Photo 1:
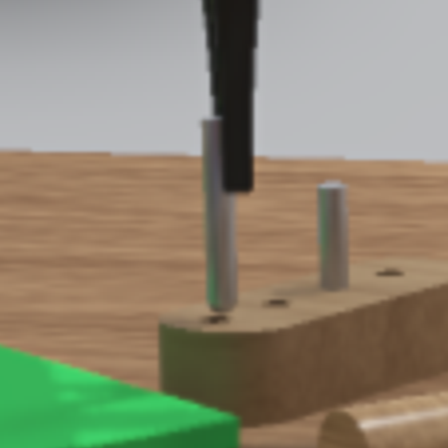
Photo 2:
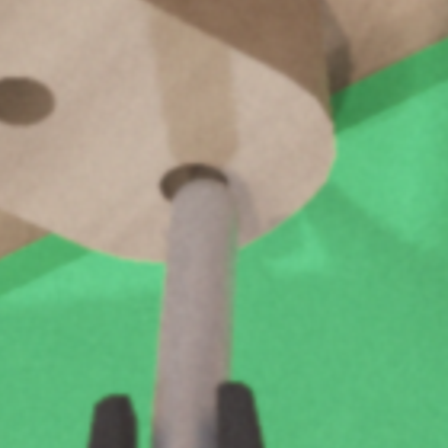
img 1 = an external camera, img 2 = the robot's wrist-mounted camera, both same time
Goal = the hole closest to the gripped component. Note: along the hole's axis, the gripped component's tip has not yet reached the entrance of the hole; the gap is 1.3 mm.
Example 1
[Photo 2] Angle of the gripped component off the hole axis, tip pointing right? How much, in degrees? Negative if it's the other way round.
+4
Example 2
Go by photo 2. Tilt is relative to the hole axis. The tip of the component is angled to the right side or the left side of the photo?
It is angled to the right side.
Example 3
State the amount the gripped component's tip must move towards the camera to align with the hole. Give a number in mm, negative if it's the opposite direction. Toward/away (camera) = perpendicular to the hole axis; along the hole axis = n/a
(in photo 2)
-1
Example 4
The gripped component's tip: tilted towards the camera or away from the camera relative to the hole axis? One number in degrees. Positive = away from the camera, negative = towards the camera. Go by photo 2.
0
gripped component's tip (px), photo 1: (222, 313)
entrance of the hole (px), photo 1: (215, 319)
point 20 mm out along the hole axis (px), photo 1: (213, 214)
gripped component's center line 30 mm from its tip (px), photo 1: (217, 154)
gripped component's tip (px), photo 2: (206, 187)
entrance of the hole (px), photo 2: (193, 185)
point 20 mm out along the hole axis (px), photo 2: (197, 383)
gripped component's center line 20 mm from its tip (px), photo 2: (192, 389)
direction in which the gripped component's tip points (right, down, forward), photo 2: [0.05, -0.66, 0.75]
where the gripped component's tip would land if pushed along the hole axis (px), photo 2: (206, 175)
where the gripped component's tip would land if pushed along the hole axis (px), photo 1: (223, 320)
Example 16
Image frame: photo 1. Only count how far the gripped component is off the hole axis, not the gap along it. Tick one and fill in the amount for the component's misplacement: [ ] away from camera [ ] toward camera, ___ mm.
Toward camera, 1 mm
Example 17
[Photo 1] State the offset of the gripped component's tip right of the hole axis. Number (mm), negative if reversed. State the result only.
+1
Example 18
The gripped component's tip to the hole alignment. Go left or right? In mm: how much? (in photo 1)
left, 1 mm
